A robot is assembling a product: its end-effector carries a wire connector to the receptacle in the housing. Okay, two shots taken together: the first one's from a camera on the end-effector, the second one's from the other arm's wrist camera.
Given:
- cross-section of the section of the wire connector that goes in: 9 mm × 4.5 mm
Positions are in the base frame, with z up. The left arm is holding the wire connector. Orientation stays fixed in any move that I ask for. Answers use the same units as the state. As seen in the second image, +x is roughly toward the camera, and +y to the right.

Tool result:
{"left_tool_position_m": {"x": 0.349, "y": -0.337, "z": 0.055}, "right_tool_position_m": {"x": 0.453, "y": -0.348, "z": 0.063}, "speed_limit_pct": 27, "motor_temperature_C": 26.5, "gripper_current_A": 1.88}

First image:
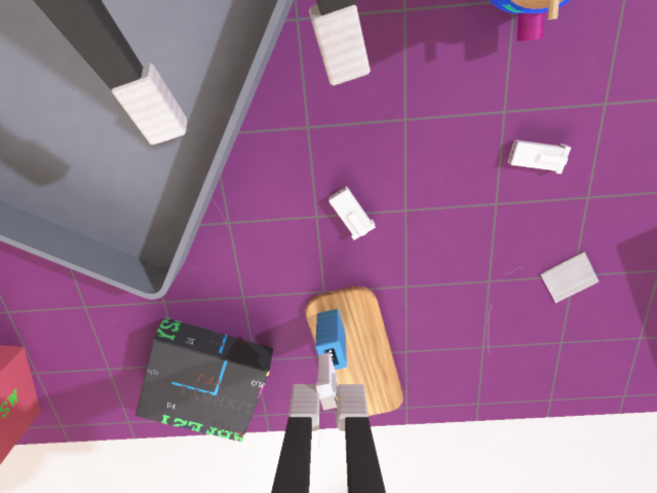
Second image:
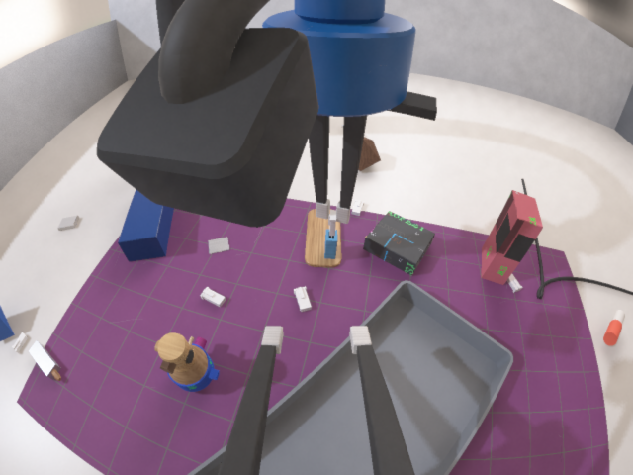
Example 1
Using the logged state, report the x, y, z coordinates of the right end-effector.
{"x": 0.453, "y": -0.348, "z": 0.063}
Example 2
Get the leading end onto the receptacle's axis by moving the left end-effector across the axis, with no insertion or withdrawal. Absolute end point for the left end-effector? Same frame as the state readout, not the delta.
{"x": 0.342, "y": -0.337, "z": 0.055}
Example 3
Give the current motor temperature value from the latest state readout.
26.5 C
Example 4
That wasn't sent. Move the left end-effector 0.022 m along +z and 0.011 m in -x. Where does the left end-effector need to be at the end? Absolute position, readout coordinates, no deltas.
{"x": 0.338, "y": -0.337, "z": 0.077}
